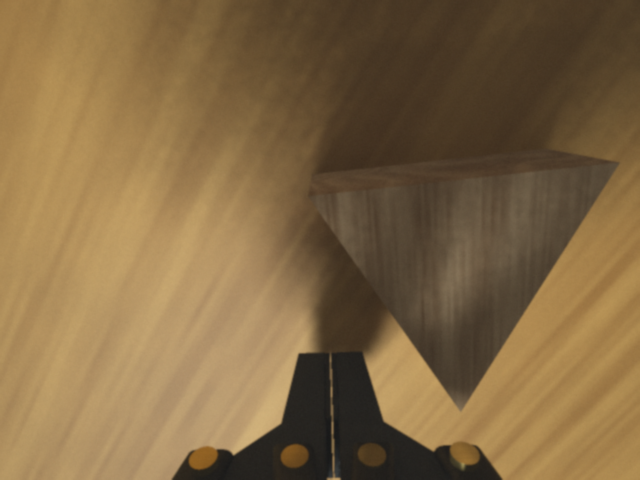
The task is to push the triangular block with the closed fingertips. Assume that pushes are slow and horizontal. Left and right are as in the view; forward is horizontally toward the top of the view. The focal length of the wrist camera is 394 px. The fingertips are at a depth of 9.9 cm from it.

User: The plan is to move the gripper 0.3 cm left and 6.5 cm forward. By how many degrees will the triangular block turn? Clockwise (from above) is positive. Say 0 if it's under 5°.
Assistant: 24

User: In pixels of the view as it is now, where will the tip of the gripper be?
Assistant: [321, 107]

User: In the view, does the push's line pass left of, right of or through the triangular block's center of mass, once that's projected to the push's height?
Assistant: Left of it

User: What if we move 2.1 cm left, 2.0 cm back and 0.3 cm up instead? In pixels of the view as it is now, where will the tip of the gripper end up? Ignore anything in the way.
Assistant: [251, 450]

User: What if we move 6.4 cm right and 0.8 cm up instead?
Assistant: [609, 403]

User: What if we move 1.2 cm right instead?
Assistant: [379, 379]
